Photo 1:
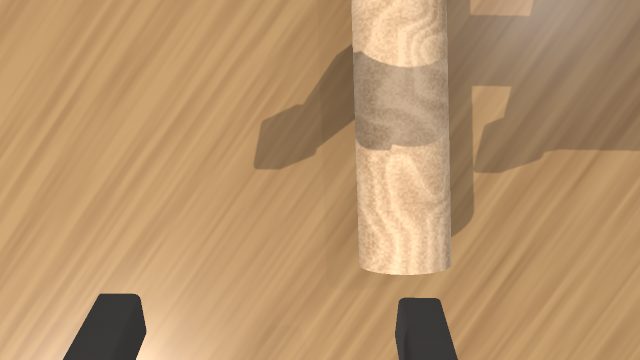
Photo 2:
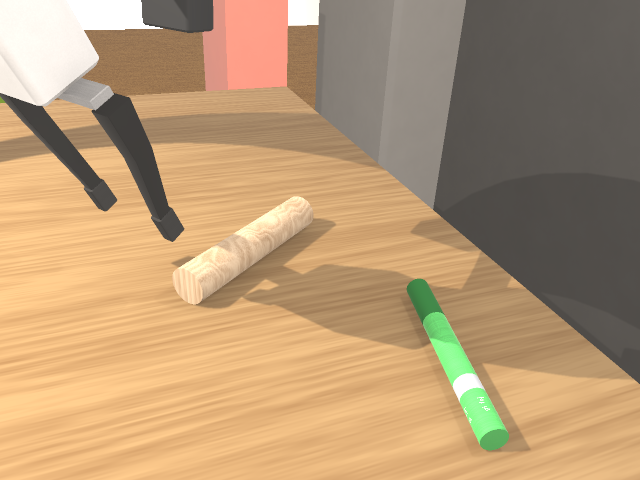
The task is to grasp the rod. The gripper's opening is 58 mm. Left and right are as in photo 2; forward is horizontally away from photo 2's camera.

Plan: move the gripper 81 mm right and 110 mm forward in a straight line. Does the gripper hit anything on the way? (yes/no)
no
